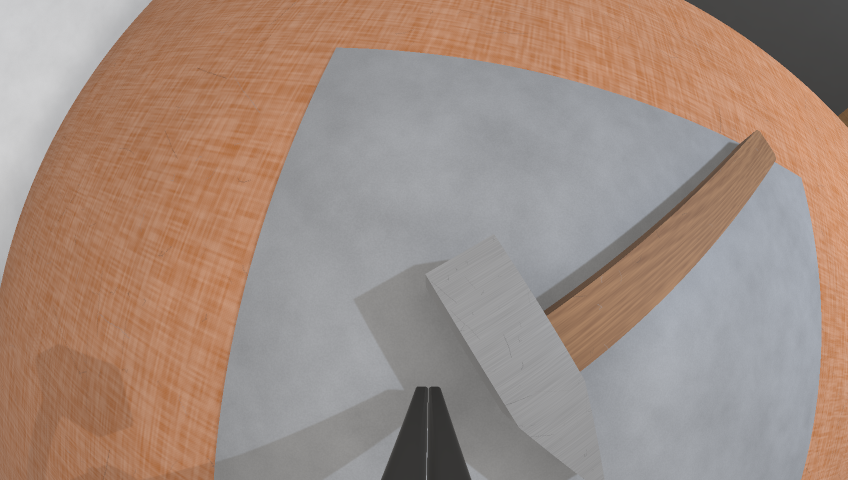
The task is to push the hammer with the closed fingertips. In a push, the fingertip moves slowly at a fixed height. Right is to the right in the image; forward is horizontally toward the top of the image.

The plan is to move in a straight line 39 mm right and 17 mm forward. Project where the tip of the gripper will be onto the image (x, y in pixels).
(521, 352)

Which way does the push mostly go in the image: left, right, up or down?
right

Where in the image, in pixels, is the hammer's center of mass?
(548, 340)

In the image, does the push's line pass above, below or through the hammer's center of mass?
Through it

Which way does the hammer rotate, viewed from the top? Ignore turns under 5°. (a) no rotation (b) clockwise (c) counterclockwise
a
